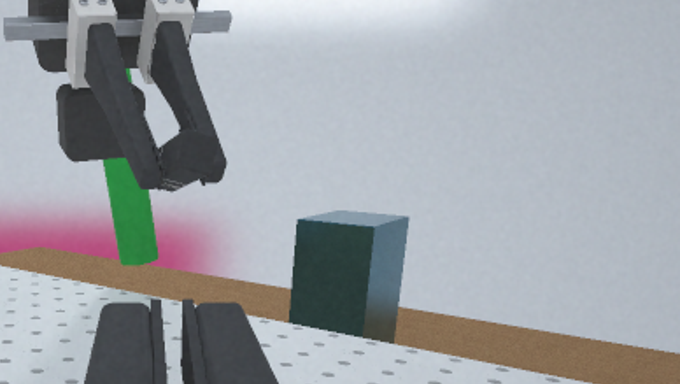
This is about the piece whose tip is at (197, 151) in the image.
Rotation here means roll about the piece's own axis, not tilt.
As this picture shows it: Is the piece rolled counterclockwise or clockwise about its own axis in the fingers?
clockwise

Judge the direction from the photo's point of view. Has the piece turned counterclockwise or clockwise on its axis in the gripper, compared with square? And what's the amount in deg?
clockwise, 19°

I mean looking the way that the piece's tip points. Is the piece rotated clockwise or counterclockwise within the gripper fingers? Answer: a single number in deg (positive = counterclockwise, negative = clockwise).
+19

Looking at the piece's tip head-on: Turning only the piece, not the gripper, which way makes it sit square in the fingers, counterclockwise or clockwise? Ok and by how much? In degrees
counterclockwise, 19°
